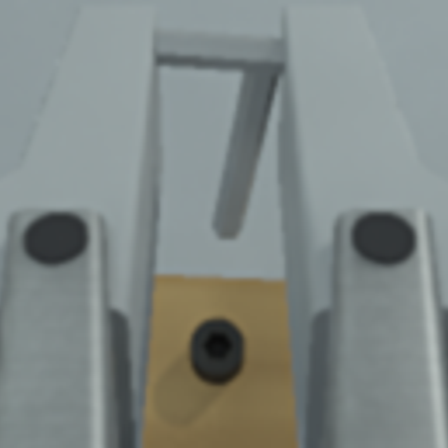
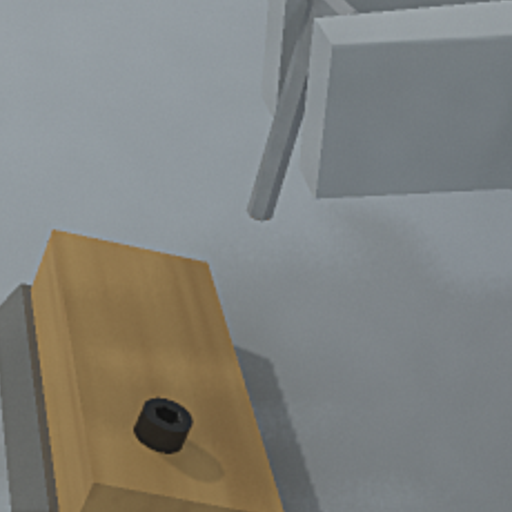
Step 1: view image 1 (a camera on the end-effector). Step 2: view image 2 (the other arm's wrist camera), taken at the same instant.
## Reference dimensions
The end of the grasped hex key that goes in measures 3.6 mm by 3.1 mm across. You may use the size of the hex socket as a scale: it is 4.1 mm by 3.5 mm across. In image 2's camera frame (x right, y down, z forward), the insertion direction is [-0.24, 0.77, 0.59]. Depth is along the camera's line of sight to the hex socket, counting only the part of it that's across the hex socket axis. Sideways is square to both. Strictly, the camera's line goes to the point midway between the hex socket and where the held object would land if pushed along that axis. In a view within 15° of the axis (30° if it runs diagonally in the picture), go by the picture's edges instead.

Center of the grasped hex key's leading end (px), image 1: [226, 228]
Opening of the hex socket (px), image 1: [217, 345]
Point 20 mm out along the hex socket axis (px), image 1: [216, 282]
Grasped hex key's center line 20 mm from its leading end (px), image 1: [250, 121]
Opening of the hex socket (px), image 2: [168, 414]
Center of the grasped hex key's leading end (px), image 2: [258, 216]
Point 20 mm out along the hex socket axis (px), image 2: [217, 308]
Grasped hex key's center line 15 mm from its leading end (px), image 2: [289, 113]
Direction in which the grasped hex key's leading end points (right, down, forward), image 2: [-0.15, 0.85, 0.51]
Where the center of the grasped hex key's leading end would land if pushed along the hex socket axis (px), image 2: [169, 409]
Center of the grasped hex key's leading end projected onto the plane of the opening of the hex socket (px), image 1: [225, 347]
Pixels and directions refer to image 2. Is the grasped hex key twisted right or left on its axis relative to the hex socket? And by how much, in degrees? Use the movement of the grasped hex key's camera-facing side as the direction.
Hard to tell from this view: somewhere between 12 degrees left and 20 degrees right. A closer look or another angle would help.
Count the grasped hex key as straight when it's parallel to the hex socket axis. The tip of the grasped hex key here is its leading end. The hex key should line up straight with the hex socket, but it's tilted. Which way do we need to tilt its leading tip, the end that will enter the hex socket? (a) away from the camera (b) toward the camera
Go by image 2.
a
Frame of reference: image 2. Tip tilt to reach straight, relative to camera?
4° away from the camera.
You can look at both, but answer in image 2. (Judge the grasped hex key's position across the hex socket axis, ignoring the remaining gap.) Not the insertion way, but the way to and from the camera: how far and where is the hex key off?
1 mm too far from the camera
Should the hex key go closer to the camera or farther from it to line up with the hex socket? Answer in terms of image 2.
Closer
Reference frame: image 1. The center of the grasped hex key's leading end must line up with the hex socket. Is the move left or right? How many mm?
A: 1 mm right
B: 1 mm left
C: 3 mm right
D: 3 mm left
B
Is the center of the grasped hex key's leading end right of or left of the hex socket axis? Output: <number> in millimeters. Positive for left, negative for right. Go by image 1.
-1
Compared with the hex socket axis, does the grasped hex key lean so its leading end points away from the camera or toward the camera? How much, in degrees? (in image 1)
Toward, 5 degrees
